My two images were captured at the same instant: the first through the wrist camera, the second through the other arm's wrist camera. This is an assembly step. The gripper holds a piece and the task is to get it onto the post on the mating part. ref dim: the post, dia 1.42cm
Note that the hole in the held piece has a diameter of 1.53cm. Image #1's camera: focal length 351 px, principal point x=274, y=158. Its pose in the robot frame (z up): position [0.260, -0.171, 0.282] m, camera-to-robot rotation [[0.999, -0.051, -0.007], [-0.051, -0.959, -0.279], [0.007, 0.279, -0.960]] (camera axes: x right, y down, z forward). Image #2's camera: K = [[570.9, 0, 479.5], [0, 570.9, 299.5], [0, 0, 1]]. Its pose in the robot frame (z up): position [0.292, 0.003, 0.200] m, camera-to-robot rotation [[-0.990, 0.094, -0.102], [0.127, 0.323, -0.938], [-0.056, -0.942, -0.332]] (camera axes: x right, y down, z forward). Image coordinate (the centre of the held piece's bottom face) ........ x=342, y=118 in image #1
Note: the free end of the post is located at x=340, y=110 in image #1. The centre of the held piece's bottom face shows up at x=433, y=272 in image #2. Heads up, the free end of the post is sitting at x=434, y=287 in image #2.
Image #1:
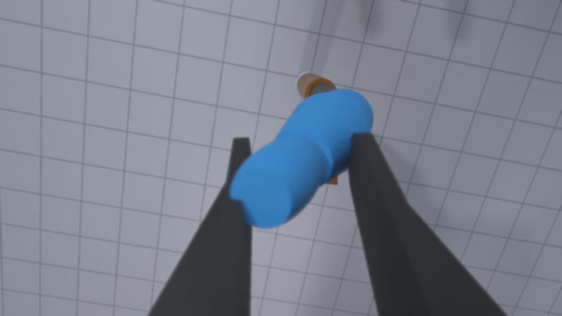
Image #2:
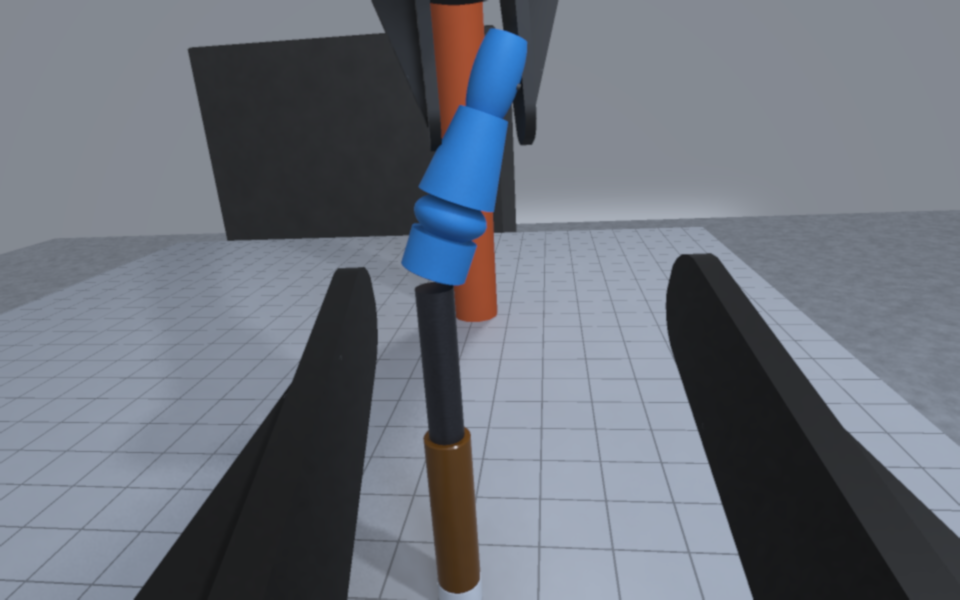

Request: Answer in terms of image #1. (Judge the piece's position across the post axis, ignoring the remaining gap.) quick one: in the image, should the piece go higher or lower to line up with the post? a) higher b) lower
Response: a
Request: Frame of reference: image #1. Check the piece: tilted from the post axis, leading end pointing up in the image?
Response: yes
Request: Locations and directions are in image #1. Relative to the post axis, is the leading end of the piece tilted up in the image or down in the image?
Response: up
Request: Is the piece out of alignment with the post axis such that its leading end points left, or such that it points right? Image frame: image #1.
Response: right
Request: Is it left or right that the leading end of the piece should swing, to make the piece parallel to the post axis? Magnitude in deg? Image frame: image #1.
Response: left, 22 degrees
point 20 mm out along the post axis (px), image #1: x=351, y=118
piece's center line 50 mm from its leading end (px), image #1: x=307, y=152
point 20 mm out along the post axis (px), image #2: x=429, y=233
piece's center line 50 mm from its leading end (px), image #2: x=476, y=136
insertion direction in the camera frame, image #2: [0.06, 0.94, 0.33]
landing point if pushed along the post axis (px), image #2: x=434, y=285
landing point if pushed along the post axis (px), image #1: x=340, y=116
